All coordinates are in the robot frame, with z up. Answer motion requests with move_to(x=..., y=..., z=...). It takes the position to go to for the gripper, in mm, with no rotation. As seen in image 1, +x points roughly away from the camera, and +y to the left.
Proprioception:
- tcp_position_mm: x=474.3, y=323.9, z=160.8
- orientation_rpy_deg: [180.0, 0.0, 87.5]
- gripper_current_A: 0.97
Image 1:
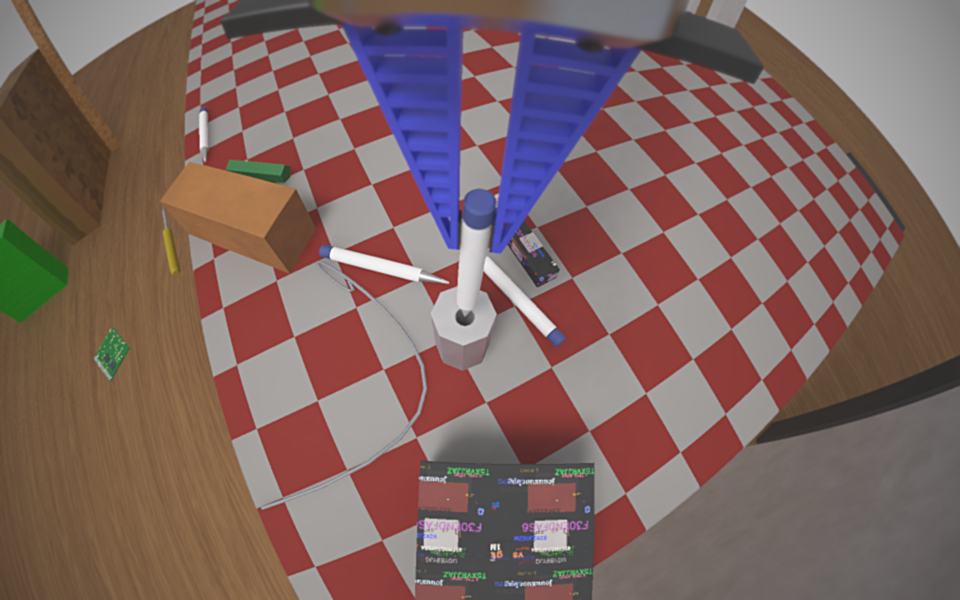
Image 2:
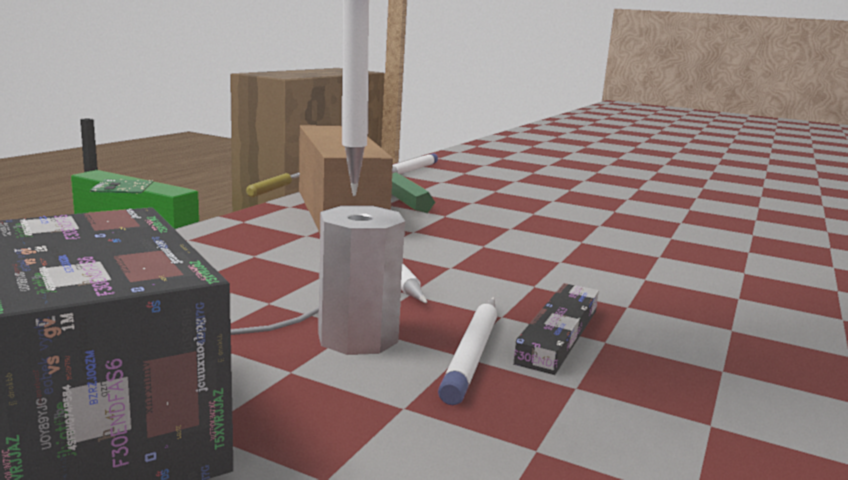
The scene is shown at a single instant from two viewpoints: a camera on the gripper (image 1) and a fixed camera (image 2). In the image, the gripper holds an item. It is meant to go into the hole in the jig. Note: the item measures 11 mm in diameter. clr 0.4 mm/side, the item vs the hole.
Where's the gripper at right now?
x=474.3, y=323.9, z=160.8
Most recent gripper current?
0.97 A
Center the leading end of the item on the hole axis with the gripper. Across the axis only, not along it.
move_to(x=477.9, y=324.1, z=160.8)
